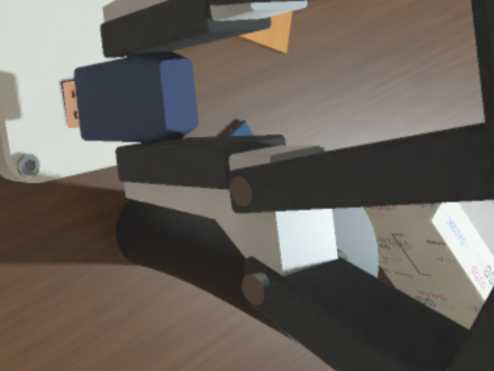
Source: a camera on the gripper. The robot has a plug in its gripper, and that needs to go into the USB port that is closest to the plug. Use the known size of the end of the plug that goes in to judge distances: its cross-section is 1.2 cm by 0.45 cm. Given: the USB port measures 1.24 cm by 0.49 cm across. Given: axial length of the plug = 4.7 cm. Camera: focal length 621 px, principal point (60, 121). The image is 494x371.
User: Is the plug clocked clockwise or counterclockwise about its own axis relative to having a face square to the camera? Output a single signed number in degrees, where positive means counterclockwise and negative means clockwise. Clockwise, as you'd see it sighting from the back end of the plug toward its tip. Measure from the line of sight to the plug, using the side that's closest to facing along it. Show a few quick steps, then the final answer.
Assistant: Across its tip, its midline runs from (70, 81) to (75, 127)
Square to the camera, that would run from (70, 81) to (74, 127)
So it's rolled about 2° counterclockwise
So: 2
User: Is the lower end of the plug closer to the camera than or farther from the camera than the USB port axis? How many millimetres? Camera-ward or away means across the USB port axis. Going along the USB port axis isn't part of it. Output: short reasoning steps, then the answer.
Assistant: Tip at (72, 104), USB port at (71, 101)
Gap along the axis ≈ 8.0 mm
Pushed straight in, it lands at (58, 106)
Its miss has a component of 13.2 px closer to the camera
Scale that way ≈ 3.22 px/mm
Offset = 13.2 / 3.22 = 4.1 mm
So: Closer, 4.1 mm
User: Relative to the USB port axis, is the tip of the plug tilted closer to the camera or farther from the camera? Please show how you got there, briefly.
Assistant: If it were straight, the plug would be seen about 28° from end-on
It's seen about 26° from end-on
Its back end leans 28 - 26 = 2° closer to the camera, so its tip points farther from the camera
So: Farther
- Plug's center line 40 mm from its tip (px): (158, 97)
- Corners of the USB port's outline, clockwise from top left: (60, 81), (75, 78), (82, 122), (67, 125)
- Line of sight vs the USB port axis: 28°
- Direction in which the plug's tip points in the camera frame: [-0.42, 0.01, 0.91]
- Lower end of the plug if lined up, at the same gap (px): (85, 100)
